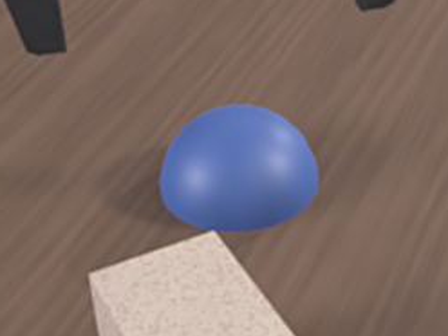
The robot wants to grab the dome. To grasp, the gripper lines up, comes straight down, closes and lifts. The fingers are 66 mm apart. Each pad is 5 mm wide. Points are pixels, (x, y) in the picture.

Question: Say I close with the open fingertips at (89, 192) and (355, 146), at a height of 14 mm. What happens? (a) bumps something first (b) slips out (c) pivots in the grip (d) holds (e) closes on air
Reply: b
